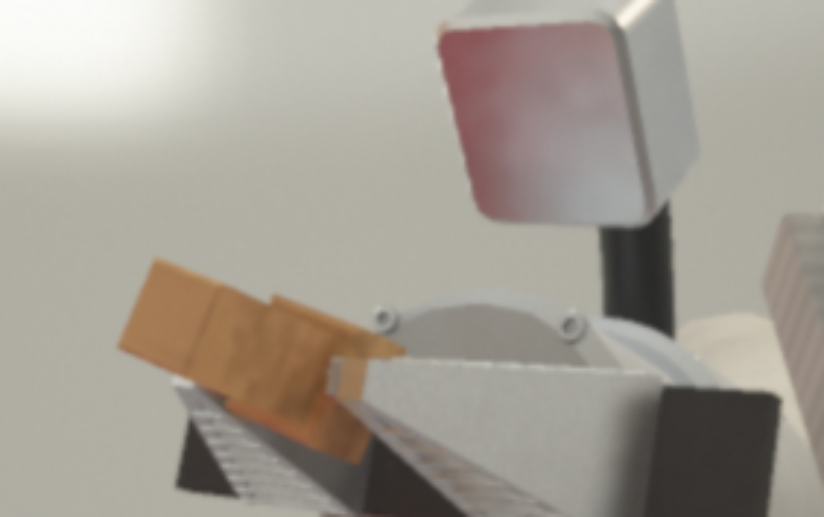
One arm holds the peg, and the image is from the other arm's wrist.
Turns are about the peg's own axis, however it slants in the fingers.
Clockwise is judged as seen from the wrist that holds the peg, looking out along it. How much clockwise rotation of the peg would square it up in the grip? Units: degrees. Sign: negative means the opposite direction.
15
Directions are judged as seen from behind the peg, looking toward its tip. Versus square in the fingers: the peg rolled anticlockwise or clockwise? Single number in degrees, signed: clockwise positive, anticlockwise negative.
-15
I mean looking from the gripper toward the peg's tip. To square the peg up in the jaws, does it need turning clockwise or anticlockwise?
Clockwise
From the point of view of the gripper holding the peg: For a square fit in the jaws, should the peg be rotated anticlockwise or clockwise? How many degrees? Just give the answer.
15° clockwise
